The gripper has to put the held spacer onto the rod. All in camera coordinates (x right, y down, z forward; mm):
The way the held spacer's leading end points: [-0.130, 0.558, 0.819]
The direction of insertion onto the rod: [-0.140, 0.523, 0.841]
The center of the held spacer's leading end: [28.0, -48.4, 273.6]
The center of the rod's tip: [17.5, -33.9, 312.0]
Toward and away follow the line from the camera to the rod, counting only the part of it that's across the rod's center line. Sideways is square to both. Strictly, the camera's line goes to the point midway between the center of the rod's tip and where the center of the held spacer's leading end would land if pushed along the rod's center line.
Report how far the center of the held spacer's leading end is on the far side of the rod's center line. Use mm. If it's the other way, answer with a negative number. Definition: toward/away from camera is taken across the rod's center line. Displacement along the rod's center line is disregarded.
-6.3
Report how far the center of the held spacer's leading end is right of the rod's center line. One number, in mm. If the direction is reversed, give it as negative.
6.8
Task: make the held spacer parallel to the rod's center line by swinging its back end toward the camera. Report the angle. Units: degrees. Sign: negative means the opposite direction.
2
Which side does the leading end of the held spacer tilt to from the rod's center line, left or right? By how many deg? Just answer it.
right, 1 degree
